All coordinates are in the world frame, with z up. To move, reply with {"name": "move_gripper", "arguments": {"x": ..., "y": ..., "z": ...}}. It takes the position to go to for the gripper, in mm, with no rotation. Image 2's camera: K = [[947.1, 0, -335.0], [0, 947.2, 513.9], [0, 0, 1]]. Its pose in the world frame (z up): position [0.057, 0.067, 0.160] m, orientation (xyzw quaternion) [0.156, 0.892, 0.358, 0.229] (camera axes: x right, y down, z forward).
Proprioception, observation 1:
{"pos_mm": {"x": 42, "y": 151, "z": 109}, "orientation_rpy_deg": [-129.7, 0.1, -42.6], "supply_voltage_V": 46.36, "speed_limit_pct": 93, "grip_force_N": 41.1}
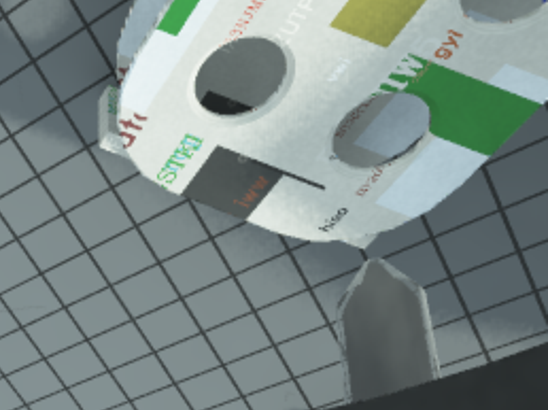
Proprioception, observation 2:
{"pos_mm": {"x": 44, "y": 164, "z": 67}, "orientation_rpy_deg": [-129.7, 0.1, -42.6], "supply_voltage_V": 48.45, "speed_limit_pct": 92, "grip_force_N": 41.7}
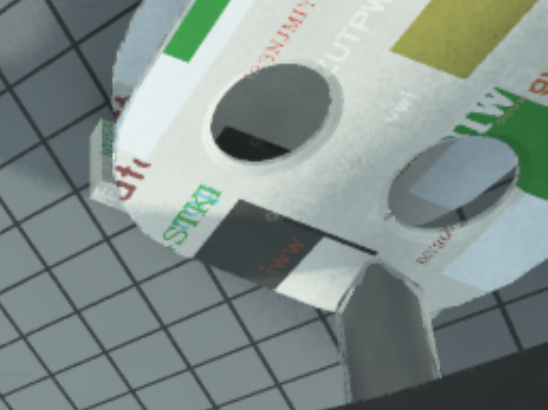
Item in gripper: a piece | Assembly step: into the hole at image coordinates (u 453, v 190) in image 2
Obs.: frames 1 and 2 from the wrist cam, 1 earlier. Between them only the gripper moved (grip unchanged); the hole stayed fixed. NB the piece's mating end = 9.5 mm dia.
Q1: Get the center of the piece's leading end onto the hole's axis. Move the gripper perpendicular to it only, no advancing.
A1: {"name": "move_gripper", "arguments": {"x": 36, "y": 156, "z": 67}}

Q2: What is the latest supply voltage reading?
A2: 48.45 V

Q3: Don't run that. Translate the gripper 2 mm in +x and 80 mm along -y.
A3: {"name": "move_gripper", "arguments": {"x": 46, "y": 84, "z": 67}}

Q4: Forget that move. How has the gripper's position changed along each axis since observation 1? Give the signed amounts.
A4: {"x": 2, "y": 13, "z": -42}
